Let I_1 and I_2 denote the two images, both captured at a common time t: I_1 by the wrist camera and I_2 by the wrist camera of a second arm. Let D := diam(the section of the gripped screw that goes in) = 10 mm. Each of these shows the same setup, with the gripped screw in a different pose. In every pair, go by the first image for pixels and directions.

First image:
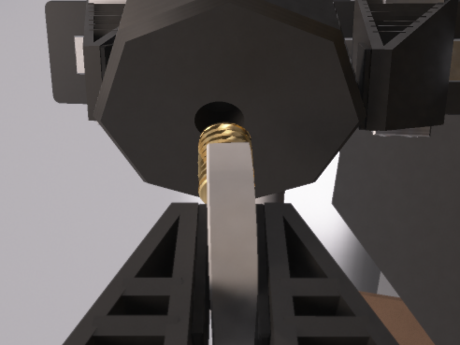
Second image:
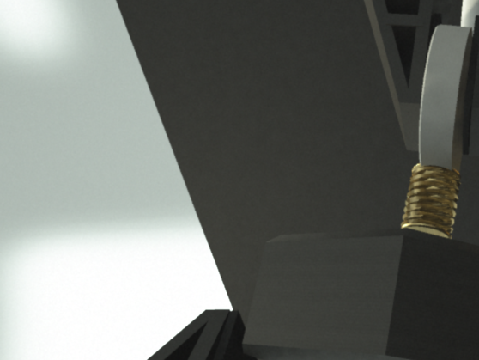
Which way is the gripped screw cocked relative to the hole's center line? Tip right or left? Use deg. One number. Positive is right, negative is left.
-2
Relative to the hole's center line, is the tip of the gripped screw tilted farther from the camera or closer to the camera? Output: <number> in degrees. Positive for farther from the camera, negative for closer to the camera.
-1
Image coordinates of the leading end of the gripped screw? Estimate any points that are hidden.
x=224, y=140
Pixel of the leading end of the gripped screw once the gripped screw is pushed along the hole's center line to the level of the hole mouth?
x=225, y=103
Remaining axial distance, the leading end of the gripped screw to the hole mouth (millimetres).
11.0 mm

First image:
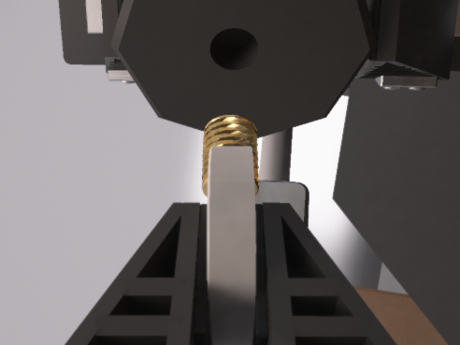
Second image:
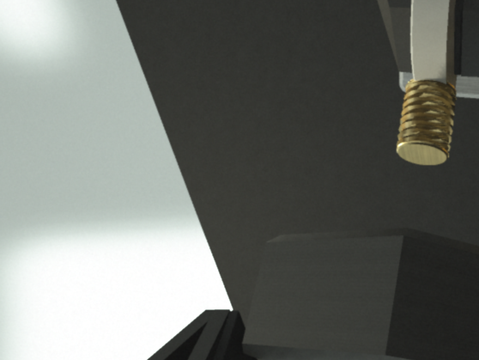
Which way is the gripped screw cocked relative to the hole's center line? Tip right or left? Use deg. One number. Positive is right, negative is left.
0
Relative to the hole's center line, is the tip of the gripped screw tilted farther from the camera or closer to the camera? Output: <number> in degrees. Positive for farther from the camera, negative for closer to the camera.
-6
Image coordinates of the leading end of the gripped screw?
x=230, y=131
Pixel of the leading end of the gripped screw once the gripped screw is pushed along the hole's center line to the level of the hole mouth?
x=230, y=56
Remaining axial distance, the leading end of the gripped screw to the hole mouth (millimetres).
24.2 mm

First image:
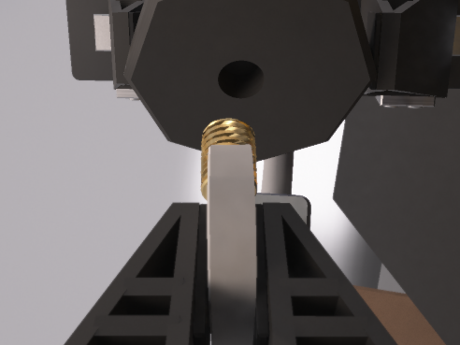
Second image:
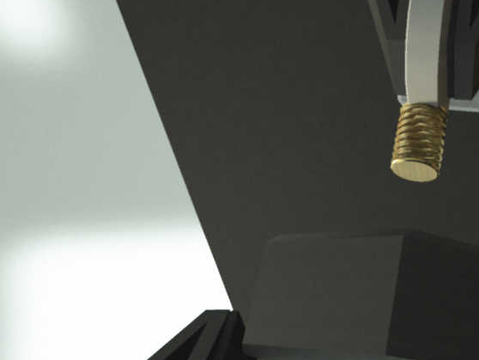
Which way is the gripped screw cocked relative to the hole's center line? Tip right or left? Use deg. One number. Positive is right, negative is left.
-1
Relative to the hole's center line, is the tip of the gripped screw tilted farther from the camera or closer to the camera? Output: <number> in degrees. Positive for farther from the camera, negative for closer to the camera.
-3
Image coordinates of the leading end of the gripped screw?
x=228, y=136
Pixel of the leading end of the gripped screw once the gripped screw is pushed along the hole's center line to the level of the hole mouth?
x=228, y=60
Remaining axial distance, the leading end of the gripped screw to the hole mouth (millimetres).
24.4 mm

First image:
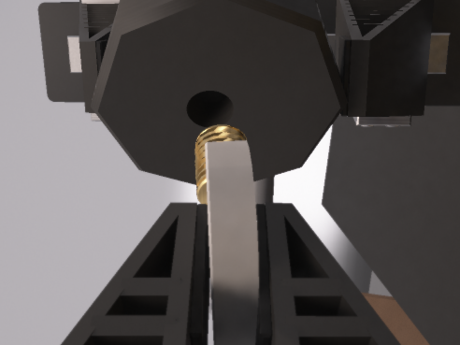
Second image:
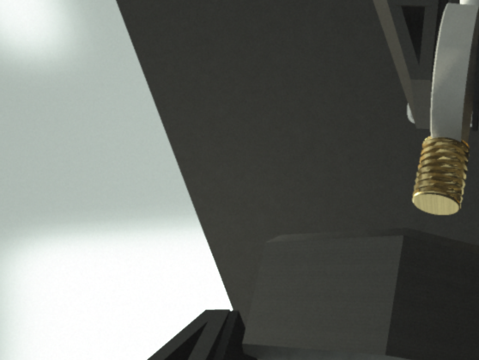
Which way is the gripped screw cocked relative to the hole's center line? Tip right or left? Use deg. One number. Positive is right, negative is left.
-2
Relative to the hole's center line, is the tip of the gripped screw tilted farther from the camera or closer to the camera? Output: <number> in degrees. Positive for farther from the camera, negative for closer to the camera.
+1
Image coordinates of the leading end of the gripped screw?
x=221, y=143
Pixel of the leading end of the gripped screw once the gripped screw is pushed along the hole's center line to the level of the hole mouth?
x=220, y=84
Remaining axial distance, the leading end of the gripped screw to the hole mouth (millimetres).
18.4 mm

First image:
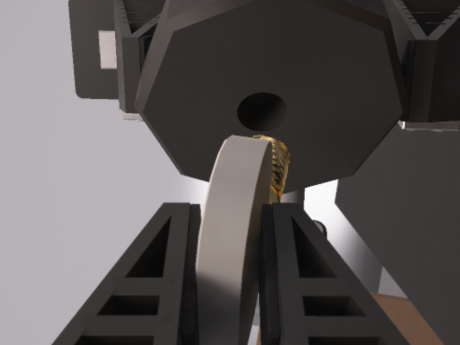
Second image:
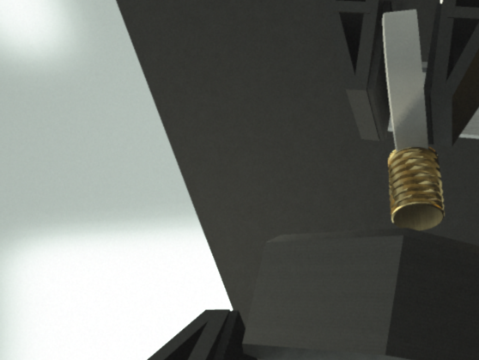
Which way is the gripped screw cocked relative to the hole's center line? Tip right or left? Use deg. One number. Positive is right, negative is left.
+12
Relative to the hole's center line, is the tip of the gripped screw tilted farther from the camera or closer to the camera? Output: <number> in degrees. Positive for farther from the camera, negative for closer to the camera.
+8
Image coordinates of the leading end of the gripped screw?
x=264, y=154
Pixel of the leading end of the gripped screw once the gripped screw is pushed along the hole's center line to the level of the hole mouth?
x=262, y=112
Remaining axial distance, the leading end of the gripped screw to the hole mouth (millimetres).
12.4 mm
